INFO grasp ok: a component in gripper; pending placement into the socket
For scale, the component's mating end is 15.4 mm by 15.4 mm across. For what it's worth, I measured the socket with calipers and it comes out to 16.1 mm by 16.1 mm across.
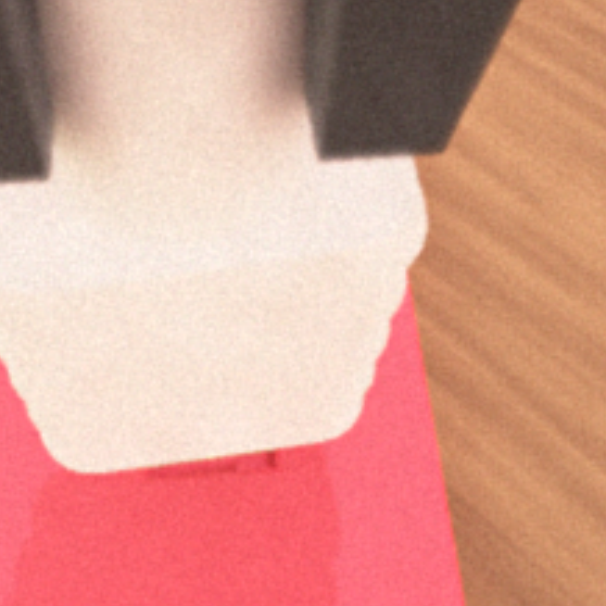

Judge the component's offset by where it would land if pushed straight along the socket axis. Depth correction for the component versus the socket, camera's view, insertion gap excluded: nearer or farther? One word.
farther

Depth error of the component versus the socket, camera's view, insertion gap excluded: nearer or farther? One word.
nearer

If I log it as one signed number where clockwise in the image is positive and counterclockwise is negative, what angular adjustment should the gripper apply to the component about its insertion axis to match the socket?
5°

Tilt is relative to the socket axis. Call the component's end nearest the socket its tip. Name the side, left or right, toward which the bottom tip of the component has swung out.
left

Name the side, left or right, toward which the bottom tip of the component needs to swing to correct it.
right
